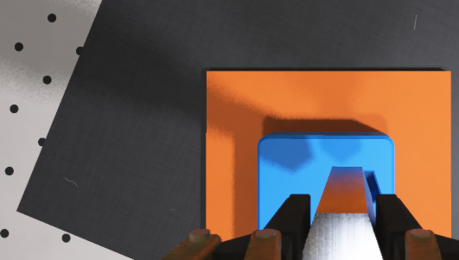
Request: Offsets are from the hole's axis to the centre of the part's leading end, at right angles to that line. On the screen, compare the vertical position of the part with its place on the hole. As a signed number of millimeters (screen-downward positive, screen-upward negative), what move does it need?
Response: +10 mm

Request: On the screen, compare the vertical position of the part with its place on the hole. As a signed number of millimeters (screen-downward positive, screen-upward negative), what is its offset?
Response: -10 mm

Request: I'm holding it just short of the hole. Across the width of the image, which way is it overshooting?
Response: To the left.

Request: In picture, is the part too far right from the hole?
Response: No
